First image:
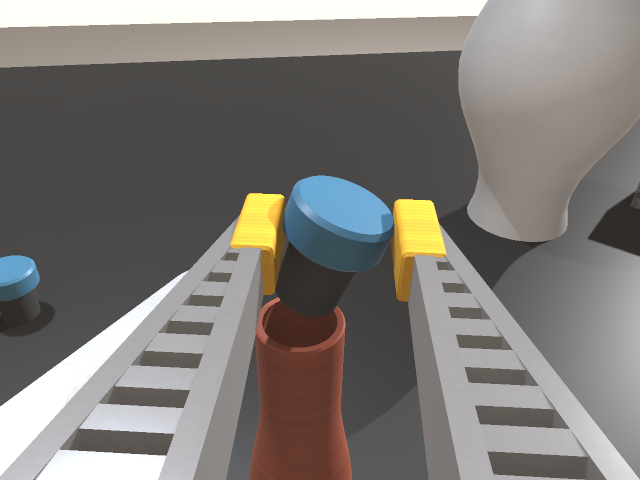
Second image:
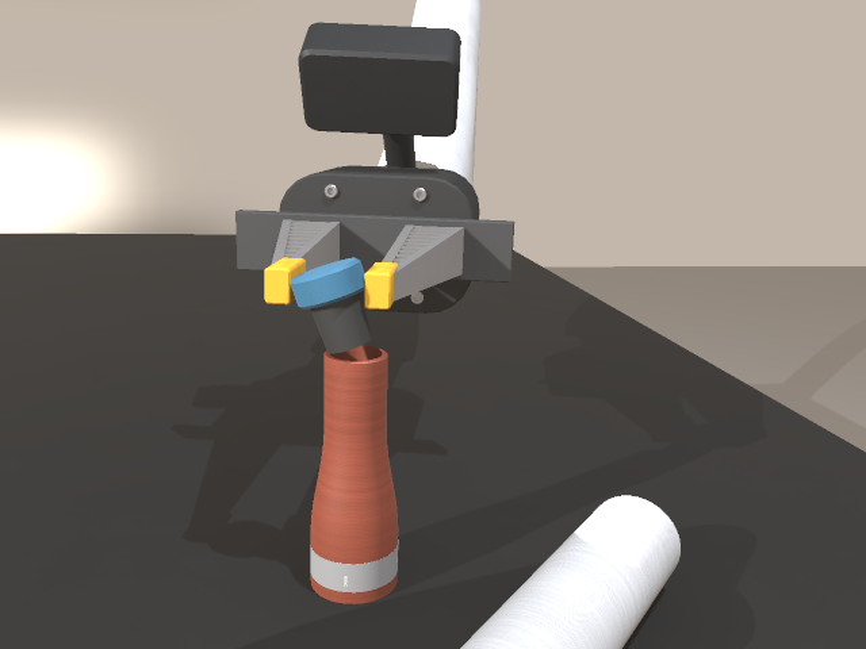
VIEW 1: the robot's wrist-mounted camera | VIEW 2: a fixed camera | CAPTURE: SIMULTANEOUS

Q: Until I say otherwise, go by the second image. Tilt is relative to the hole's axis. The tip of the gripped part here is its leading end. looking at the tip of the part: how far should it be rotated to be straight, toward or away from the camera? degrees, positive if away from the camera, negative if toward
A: +3°

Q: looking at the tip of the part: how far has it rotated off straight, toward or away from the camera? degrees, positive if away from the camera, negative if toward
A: -3°

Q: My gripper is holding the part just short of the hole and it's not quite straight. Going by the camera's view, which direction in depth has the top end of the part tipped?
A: Away from the camera

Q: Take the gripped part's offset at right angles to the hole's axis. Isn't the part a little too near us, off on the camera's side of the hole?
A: Yes

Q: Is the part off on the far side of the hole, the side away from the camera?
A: No

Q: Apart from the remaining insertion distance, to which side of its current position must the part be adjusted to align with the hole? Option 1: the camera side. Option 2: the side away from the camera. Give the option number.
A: 2

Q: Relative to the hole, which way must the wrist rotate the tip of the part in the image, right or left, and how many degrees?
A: Left, 19 degrees

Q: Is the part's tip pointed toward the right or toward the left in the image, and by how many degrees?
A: Toward the right, 19°

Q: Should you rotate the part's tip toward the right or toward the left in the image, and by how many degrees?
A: Toward the left, 19°

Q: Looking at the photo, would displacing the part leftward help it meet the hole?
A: No
